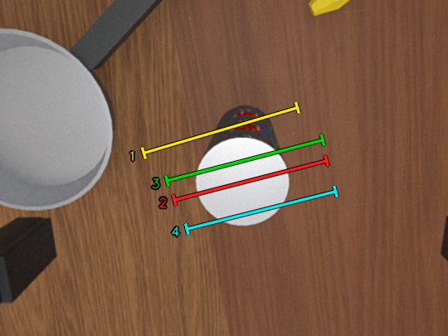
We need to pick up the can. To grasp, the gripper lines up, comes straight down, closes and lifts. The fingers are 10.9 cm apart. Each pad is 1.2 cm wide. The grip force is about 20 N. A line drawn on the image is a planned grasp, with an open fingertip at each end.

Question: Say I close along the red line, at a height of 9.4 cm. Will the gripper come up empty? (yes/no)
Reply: no
